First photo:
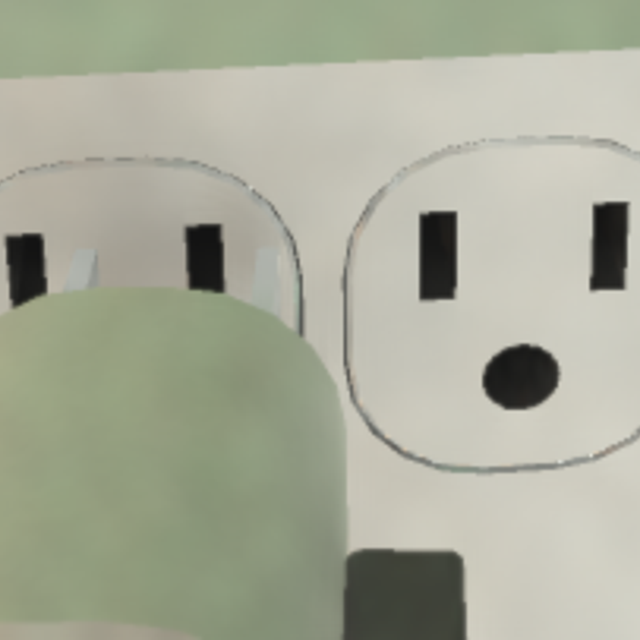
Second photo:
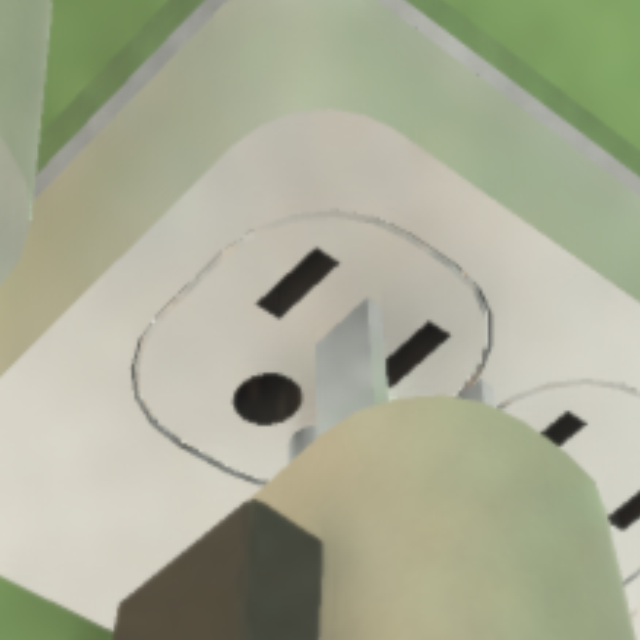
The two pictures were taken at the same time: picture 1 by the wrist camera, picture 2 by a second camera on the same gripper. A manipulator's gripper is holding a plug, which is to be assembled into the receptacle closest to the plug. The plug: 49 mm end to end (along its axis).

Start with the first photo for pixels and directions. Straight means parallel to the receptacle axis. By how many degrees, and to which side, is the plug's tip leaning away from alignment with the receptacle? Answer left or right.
5 degrees, right
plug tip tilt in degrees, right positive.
5
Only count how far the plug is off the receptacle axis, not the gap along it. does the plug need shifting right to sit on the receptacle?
no
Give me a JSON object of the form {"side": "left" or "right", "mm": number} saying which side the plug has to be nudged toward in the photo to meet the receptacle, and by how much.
{"side": "left", "mm": 4.5}
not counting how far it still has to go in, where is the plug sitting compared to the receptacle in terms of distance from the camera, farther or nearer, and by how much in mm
nearer, 1.1 mm
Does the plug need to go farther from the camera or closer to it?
Farther from the camera, by 1.1 mm.
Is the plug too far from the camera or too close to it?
Too close to the camera, by 1.1 mm.
